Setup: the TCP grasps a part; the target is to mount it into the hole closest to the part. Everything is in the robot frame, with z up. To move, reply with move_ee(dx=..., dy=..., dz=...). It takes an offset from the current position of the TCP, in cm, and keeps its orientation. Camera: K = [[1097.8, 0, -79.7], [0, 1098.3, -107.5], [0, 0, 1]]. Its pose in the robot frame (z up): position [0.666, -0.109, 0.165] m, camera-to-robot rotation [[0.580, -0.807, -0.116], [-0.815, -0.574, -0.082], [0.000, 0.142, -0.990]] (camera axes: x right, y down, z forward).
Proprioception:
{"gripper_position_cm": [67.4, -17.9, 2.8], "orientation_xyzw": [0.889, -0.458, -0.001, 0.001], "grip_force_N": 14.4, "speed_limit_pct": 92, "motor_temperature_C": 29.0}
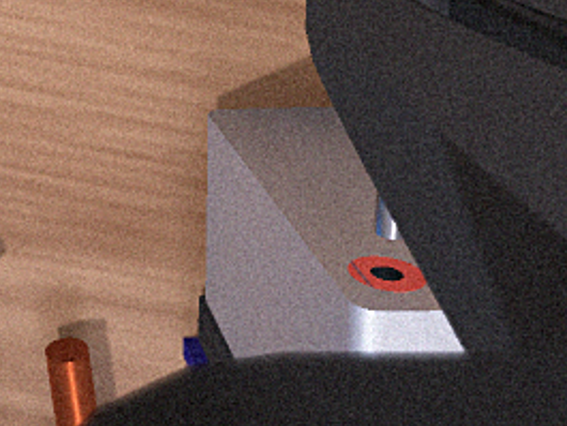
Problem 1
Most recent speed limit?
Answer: 92%
